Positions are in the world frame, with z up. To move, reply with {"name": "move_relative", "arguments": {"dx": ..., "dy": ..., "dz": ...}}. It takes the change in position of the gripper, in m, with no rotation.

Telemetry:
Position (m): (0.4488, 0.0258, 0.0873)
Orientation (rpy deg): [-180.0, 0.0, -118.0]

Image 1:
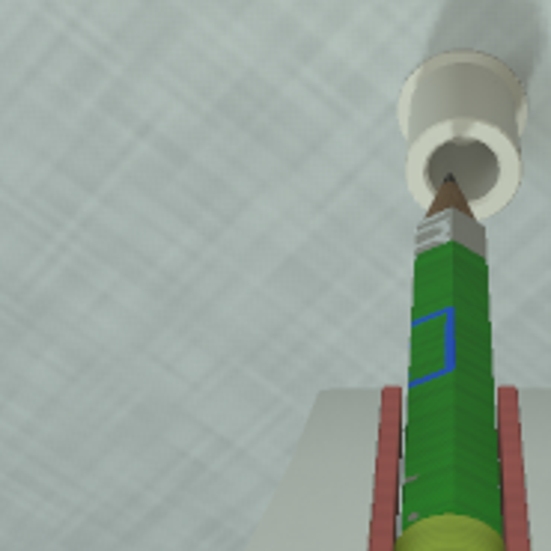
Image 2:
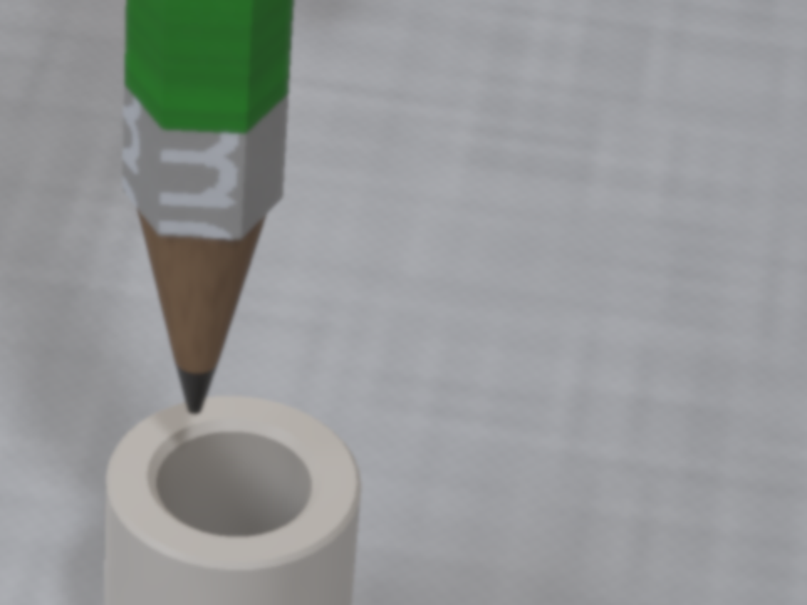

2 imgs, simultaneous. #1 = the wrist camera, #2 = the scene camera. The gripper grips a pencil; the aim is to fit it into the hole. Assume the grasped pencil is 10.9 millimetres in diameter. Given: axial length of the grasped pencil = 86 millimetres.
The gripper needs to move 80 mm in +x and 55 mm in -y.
{"name": "move_relative", "arguments": {"dx": 0.0800, "dy": -0.0550, "dz": 0.0000}}
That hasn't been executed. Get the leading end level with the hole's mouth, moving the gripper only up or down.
{"name": "move_relative", "arguments": {"dx": 0.0000, "dy": 0.0000, "dz": -0.0058}}
